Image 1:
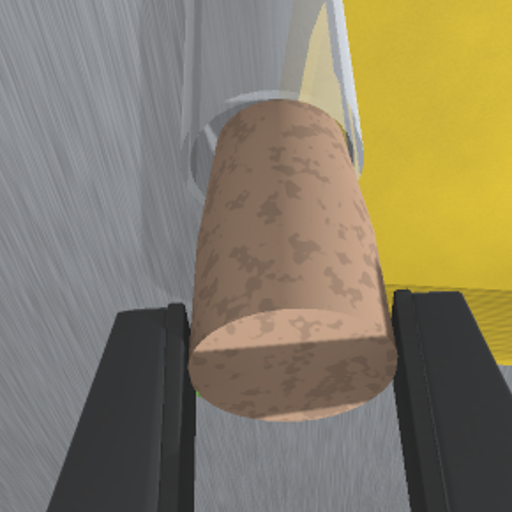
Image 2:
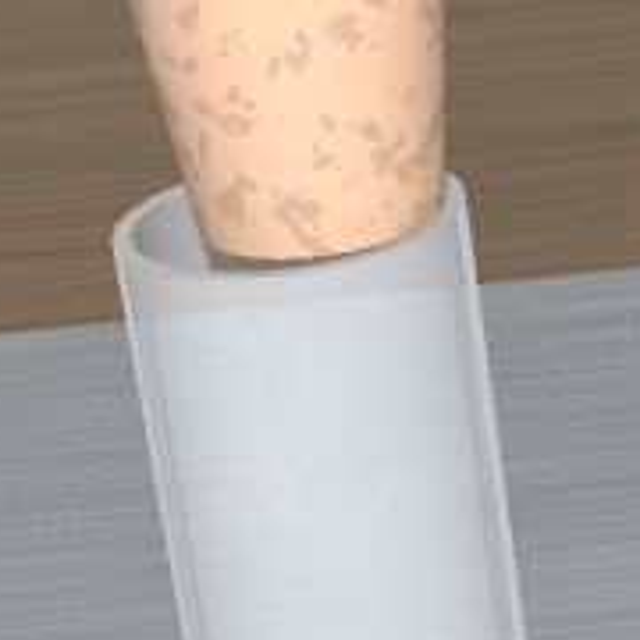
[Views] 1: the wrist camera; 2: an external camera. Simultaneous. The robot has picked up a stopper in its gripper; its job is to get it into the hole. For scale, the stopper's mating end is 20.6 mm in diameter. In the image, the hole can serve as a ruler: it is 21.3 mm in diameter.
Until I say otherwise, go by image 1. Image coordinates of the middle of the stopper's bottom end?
(280, 151)
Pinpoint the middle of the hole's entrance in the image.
(272, 164)
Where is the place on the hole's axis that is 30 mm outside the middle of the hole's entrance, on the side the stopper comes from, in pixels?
(282, 359)
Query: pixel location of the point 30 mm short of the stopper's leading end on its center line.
(292, 347)
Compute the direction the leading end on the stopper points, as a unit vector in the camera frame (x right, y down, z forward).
[-0.05, -0.82, 0.57]
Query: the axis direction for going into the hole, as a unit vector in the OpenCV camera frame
[-0.05, -0.82, 0.57]
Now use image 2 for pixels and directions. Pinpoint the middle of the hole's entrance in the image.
(288, 214)
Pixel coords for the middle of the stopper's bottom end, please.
(323, 214)
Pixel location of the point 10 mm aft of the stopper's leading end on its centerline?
(300, 69)
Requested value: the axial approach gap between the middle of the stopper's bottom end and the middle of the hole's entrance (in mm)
0 mm
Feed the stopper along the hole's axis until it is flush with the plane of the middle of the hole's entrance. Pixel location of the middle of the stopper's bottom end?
(323, 216)
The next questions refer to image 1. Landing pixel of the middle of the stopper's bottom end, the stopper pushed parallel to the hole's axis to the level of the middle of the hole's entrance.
(280, 150)
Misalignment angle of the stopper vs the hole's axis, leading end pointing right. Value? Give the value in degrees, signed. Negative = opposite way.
0
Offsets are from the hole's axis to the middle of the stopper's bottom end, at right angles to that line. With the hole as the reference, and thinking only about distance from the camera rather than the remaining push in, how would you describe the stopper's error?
Closer to the camera than the target
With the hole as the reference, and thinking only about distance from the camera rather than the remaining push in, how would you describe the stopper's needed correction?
Further from the camera
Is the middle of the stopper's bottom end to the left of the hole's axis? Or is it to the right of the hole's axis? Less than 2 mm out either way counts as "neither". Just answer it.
neither
